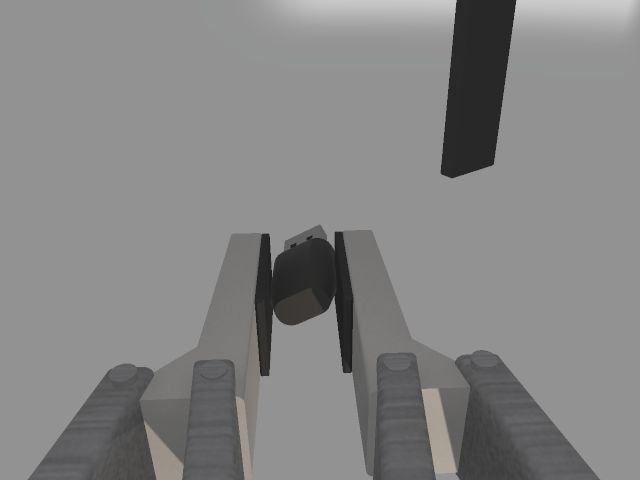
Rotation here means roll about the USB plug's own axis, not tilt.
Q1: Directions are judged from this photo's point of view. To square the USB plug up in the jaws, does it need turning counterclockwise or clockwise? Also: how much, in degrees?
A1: Clockwise, 27.6 deg
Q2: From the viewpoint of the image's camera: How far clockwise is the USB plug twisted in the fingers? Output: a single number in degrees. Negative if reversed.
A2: -27.6
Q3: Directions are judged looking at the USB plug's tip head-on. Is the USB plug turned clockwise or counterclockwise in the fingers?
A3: Clockwise
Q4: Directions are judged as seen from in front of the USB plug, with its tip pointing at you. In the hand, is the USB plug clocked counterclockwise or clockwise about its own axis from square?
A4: Clockwise
